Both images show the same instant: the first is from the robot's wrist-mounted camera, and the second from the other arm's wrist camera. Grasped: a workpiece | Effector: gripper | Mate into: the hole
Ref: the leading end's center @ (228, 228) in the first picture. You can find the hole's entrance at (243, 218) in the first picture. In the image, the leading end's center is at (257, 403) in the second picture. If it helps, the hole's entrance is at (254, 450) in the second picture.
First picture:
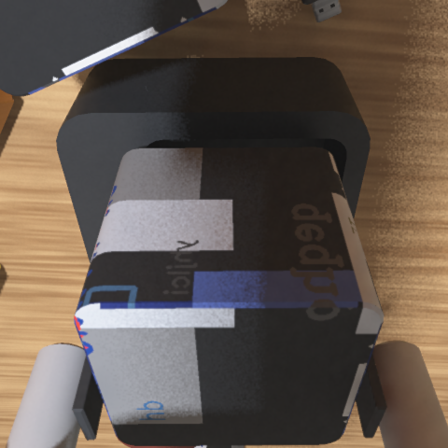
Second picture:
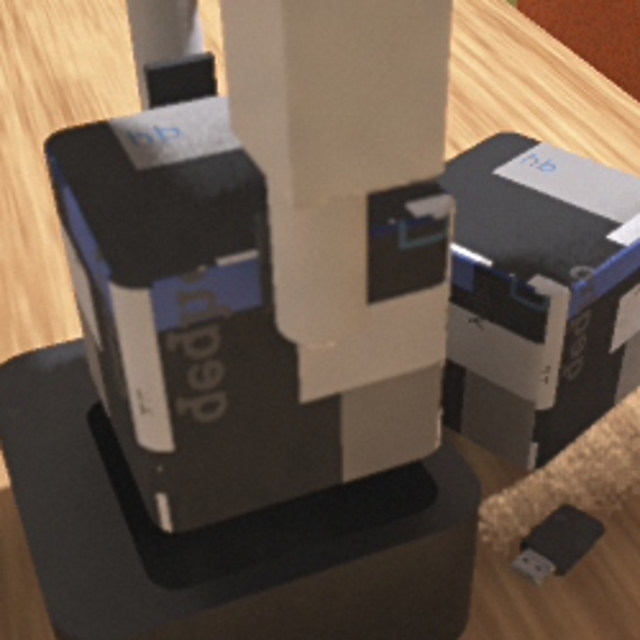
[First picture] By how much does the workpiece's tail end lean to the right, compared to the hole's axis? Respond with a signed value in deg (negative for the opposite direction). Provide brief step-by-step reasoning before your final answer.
Leading end at (228, 228)
50 mm back along its center line: (229, 370)
If it were straight, that would be at (229, 370)
The difference has a component of 0.0 px to the right
At about 4.26 px/mm, that's 0.0 / 4.26 = 0.0 mm
Its tail end leans asin(0.0 / 50) = 0° that way
Answer: 0
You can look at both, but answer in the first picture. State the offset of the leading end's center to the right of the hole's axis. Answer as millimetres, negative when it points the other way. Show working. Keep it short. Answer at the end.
Leading end at (228, 228), hole at (243, 218)
Gap along the axis ≈ 8.0 mm
Pushed straight in, it lands at (227, 211)
Its miss has a component of 15.4 px to the left
Scale that way ≈ 3.02 px/mm
Offset = 15.4 / 3.02 = 5.1 mm
Answer: -5.1
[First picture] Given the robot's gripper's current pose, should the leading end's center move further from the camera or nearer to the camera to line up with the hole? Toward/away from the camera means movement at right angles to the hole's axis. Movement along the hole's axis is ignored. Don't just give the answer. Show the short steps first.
The first picture: leading end at (228, 228), hole at (243, 218)
The second picture: leading end at (257, 403), hole at (254, 450)
Let g be the gap along the axis, d the offset away from the first picture's camera, and s the offset to the right in the first picture
s ≈ -5.1 mm
In the first picture it looks 2.6 mm out along the axis: 0.65 g + 0.76 d + 0.02 s = 2.6
In the second picture it looks 9.8 mm out along the axis: 0.74 g - 0.21 d - 0.64 s = 9.8
Solving: g = 7.9 mm, d = -3.2 mm
Answer: Further
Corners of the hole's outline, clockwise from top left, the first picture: (140, 139), (350, 138), (323, 279), (161, 281)
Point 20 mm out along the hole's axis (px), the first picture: (245, 262)
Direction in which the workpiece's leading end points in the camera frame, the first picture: [0.00, -0.66, 0.75]
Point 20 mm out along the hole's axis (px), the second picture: (247, 376)
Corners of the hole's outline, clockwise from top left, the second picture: (79, 404), (330, 336), (450, 502), (155, 598)
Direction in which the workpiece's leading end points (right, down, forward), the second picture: [0.04, 0.75, 0.66]
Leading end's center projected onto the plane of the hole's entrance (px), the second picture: (259, 431)
